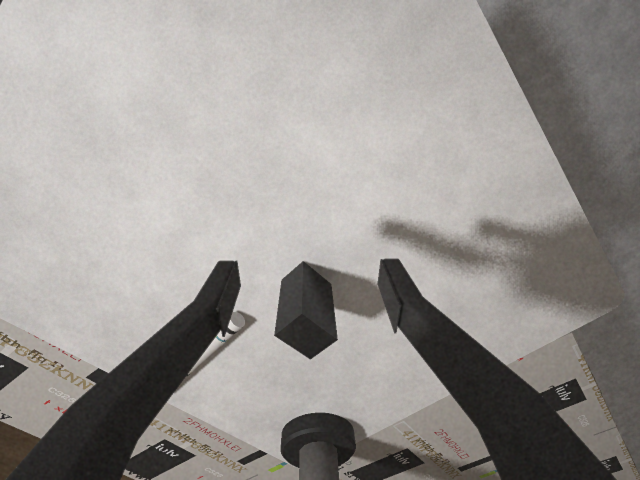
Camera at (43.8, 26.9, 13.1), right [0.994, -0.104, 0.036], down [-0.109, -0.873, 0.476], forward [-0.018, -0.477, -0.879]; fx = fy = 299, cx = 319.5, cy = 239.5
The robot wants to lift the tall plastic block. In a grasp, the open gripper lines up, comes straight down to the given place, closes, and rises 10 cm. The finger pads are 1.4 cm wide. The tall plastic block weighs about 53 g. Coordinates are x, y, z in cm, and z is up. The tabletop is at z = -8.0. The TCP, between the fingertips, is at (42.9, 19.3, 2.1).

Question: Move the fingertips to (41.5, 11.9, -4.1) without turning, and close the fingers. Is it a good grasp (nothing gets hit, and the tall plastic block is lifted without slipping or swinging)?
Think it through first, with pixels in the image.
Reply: Open fingertips: (260, 309) and (343, 307)
Their height above the table: 3.9 cm
Way in: clear.
The fingers overlap it by 2.5 cm from their tips.
Width at the pads: 4.0 cm
Once gripped, the pads press on it about 10° from head-on.
Weight: about 53 g
Center of mass: (306, 306), 0.5 cm horizontally from the middle of where it's gripped
The pads can hold that.
Answer: Yes
